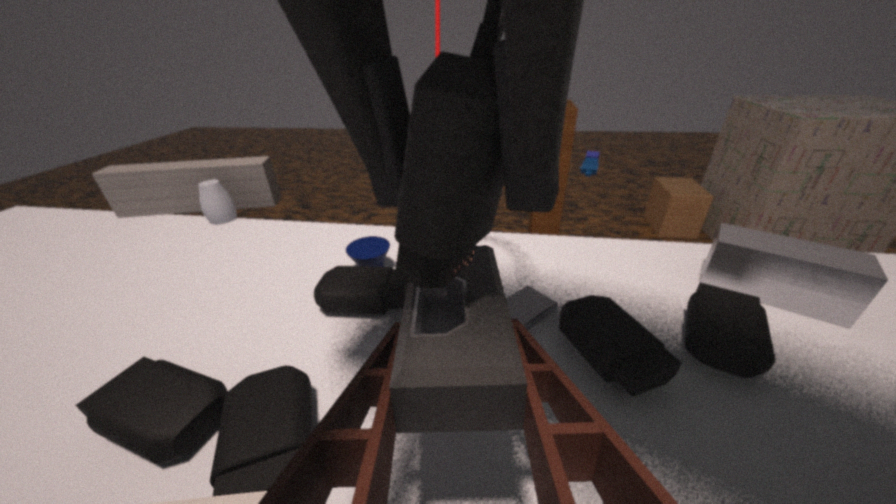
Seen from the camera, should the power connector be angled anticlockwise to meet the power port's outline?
Yes

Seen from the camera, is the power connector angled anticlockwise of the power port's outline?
No

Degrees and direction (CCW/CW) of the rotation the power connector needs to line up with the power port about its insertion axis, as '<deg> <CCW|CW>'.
27 CCW

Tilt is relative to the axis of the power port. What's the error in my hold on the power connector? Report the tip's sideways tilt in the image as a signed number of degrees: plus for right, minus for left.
-13°

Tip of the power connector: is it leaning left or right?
Left.

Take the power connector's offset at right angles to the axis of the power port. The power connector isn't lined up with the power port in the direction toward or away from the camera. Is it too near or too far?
Too far

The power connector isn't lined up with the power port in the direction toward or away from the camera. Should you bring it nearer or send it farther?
Nearer
